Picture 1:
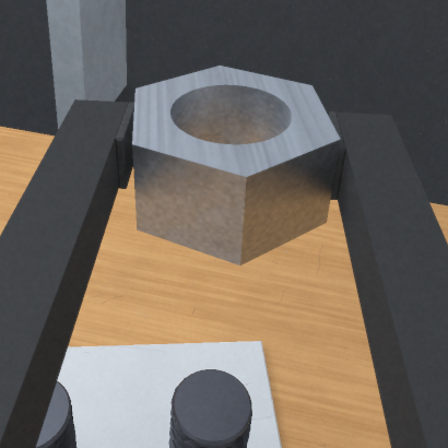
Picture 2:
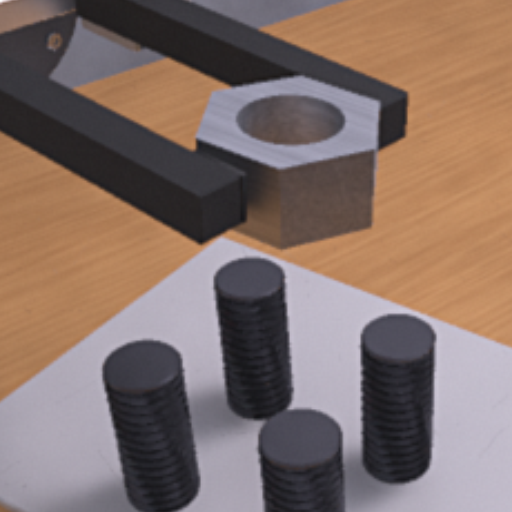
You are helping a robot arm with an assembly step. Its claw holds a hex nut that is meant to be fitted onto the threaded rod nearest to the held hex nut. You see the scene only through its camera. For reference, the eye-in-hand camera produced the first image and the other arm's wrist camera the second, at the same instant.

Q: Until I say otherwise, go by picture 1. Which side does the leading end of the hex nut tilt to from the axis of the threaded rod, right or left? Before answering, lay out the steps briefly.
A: Leading end at (227,193)
20 mm back along its center line: (230,113)
If it were straight, that would be at (234,115)
The difference has a component of 4.1 px left
At about 5.01 px/mm, that's 4.1 / 5.01 = 0.8 mm
Its upper end leans asin(0.8 / 20) = 2° that way, so its leading end points right
Answer: right
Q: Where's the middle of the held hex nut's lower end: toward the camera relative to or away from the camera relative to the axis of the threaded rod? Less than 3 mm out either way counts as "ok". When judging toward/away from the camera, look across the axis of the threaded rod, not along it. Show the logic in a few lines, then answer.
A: Picture 1: leading end at (227,193), threaded rod at (212,403)
Picture 2: leading end at (291,198), threaded rod at (299,435)
Let g be the gap along the axis, d the offset away from picture 1's camera, and s the offset to the right in picture 1
s ≈ -1.8 mm
In picture 1 it looks 41.3 mm out along the axis: 0.54 g + 0.84 d + 0.01 s = 41.3
In picture 2 it looks 55.0 mm out along the axis: 0.72 g - 0.52 d - 0.46 s = 55.0
Solving: g = 75.6 mm, d = 0.6 mm
Answer: ok
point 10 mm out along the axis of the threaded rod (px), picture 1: (214,382)
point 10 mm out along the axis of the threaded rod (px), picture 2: (298,408)
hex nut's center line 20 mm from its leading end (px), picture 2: (291,120)
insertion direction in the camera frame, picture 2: [-0.02, 0.79, 0.62]
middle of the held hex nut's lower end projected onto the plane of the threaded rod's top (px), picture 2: (306,432)
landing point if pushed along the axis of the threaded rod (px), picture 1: (206,400)
